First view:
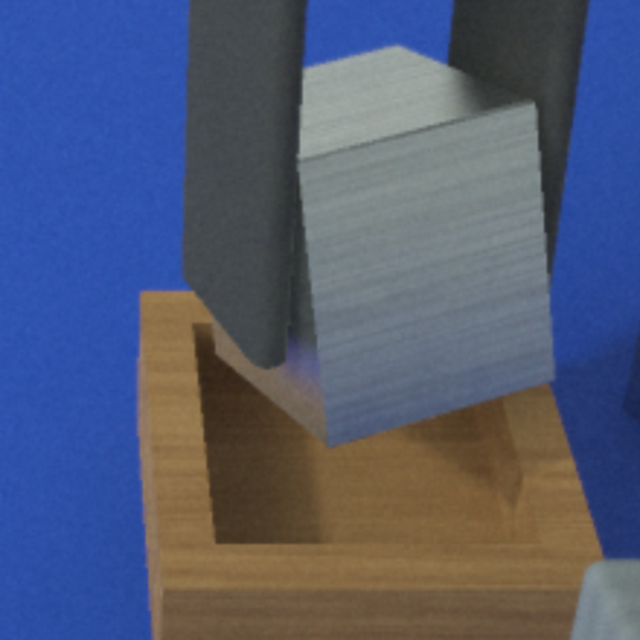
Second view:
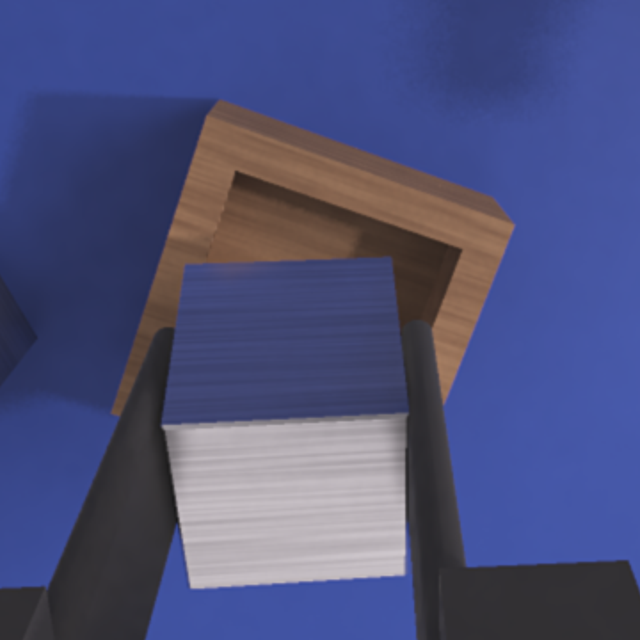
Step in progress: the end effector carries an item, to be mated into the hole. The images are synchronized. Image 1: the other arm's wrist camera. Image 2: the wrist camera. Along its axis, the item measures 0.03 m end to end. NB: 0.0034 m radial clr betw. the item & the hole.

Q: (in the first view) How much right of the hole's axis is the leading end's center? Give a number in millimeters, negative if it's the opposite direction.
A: +1.7

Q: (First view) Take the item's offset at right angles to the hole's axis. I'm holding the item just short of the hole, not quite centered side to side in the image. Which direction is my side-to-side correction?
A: Leftward.

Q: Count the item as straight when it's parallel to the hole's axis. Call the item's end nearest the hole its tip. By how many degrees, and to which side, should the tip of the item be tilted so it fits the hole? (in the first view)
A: 11° to the left

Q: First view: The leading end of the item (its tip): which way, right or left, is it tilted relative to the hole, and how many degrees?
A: Right, 11°

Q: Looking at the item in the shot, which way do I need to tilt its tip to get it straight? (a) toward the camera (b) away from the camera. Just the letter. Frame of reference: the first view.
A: b

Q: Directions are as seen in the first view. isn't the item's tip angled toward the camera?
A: yes

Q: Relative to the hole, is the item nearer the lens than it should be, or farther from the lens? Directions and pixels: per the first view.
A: Farther

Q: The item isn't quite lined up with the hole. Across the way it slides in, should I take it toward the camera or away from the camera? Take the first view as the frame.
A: toward

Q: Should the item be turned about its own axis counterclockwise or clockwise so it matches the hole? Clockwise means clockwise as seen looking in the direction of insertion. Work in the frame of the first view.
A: Clockwise

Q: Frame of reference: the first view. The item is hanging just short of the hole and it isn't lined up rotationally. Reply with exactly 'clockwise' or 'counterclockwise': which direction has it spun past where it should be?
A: counterclockwise
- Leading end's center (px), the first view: (378, 369)
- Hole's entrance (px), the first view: (355, 426)
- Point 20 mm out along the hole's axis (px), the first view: (371, 283)
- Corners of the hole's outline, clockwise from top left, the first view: (192, 323), (480, 321), (542, 544), (215, 544)
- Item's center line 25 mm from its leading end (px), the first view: (356, 141)
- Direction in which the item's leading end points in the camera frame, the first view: [0.15, 0.95, 0.27]
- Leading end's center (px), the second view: (294, 339)
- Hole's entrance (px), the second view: (312, 319)
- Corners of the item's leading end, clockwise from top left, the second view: (185, 262), (391, 255), (391, 407), (205, 416)
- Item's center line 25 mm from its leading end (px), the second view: (293, 477)
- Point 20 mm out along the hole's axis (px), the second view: (312, 368)
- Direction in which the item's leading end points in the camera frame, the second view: [-0.11, -0.59, 0.80]
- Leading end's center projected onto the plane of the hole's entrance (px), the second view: (295, 323)
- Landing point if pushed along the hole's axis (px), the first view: (372, 417)

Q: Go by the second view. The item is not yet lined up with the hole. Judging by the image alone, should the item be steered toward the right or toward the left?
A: Toward the right

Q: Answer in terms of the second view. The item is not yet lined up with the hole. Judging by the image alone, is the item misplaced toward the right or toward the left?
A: Toward the left

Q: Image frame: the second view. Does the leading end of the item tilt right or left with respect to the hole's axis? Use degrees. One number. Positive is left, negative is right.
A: +1

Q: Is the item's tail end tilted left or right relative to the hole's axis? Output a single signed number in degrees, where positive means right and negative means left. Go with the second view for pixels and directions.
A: +1
